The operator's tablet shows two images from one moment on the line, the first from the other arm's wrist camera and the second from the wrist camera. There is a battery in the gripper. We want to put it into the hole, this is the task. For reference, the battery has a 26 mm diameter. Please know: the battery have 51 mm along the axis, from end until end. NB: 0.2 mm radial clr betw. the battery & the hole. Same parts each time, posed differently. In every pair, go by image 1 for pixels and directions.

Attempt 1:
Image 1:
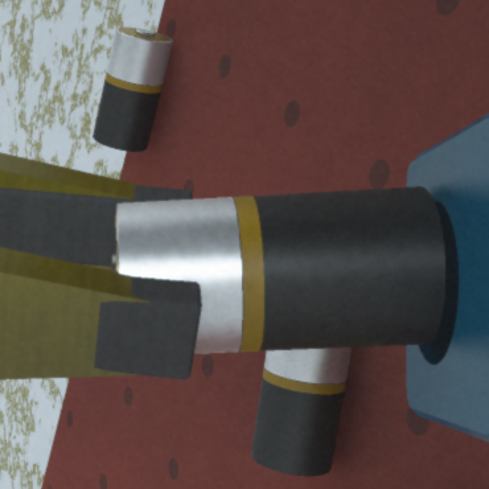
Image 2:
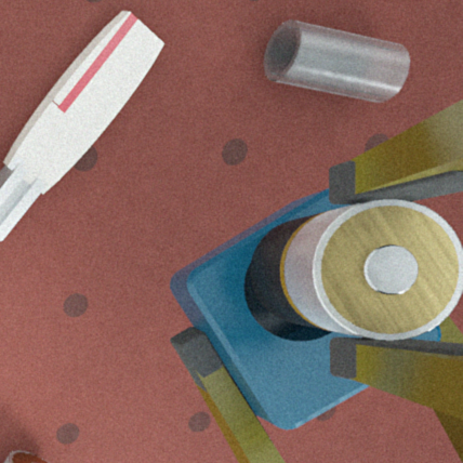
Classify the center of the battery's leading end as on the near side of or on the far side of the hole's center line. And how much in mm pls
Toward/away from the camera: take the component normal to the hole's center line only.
2.9 mm to the far side
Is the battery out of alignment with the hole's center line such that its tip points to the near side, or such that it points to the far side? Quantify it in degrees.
0.2 degrees to the far side
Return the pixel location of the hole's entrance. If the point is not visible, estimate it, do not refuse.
(432, 283)
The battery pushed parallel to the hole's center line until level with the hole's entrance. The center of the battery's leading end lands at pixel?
(427, 265)

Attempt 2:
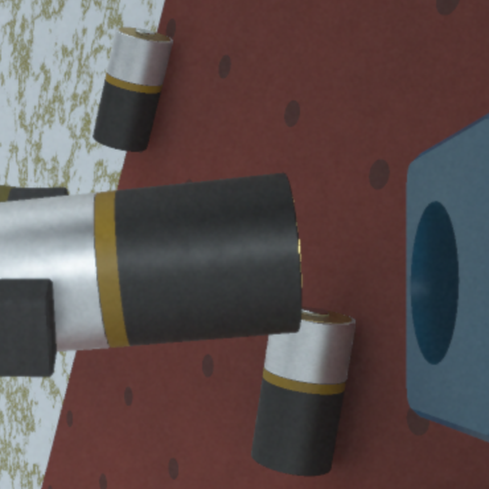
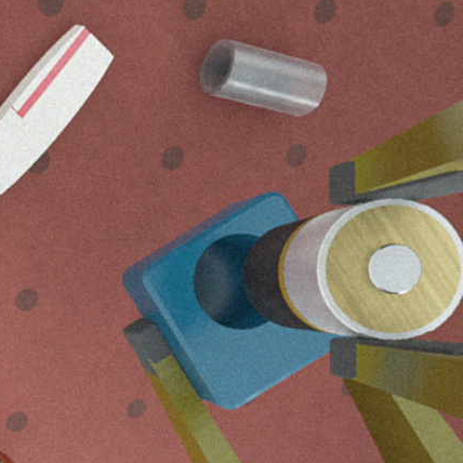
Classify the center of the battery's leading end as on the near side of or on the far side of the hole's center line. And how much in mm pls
1.6 mm to the near side
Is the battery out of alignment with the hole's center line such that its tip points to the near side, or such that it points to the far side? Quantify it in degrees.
2.7 degrees to the near side
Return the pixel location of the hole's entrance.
(432, 283)
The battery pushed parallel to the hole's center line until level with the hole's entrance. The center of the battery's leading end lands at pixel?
(436, 251)
